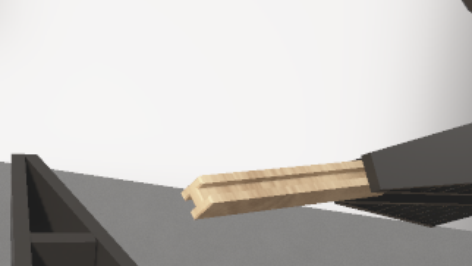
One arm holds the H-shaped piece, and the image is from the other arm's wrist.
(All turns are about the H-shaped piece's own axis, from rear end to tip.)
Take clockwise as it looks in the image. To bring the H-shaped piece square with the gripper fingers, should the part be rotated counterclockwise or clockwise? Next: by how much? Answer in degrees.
clockwise, 17.0 deg
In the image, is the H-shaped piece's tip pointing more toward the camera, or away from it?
toward
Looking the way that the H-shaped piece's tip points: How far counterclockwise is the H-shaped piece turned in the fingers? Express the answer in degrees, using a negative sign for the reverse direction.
-17.0
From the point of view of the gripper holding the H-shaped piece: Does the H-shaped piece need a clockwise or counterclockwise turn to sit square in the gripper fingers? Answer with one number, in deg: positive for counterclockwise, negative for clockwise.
17.0
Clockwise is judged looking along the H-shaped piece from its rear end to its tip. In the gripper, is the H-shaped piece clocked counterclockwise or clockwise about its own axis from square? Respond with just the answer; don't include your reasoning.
clockwise
